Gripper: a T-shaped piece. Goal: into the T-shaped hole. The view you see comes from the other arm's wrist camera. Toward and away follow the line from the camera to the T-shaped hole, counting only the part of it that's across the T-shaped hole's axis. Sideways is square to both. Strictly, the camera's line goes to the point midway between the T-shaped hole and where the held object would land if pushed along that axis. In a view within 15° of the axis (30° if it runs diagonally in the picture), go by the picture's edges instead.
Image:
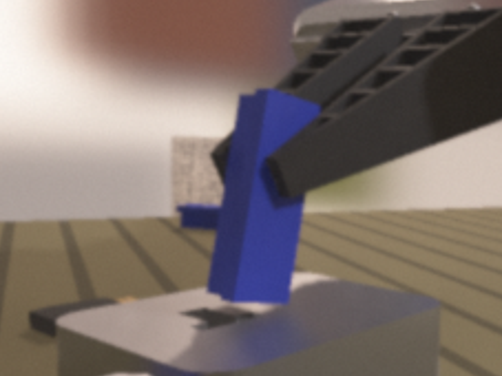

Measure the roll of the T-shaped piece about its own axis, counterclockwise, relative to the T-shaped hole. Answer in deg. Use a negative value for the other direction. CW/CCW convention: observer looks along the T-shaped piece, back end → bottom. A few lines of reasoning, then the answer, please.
Across its bottom, its midline runs from (210, 297) to (266, 298)
Matched to the T-shaped hole, that would run from (210, 297) to (266, 298)
So it's rolled about 0°
Answer: 0
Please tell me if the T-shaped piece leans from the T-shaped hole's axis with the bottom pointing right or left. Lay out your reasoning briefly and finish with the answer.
Bottom at (239, 298)
50 mm back along its center line: (270, 109)
If it were straight, that would be at (239, 103)
The difference has a component of 32.0 px right
At about 4.09 px/mm, that's 32.0 / 4.09 = 7.8 mm
Its back end leans asin(7.8 / 50) = 9° that way, so its bottom points left
Answer: Left
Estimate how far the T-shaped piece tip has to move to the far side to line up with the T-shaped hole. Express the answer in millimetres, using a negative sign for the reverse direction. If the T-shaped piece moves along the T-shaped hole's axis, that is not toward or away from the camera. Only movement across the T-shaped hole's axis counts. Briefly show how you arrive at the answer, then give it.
Bottom at (239, 298), T-shaped hole at (212, 316)
Gap along the axis ≈ 3.1 mm
Pushed straight in, it lands at (239, 309)
Its miss has a component of 5.2 px to the far side
Scale that way ≈ 1.0 px/mm
Offset = 5.2 / 1.0 = 5.2 mm
Answer: -5.2
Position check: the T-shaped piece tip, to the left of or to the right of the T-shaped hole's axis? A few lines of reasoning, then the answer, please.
Bottom at (239, 298), T-shaped hole at (212, 316)
Gap along the axis ≈ 3.1 mm
Pushed straight in, it lands at (239, 309)
Its miss has a component of 26.8 px right
Scale that way ≈ 4.2 px/mm
Offset = 26.8 / 4.2 = 6.4 mm
Answer: Right
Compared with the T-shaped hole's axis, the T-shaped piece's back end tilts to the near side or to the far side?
Far side
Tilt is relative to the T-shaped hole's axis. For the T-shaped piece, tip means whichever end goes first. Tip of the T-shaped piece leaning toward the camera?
Yes
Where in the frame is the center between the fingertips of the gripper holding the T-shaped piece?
(248, 175)
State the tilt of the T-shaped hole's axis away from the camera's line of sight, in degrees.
75°
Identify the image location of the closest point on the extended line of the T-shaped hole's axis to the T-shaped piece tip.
(212, 304)
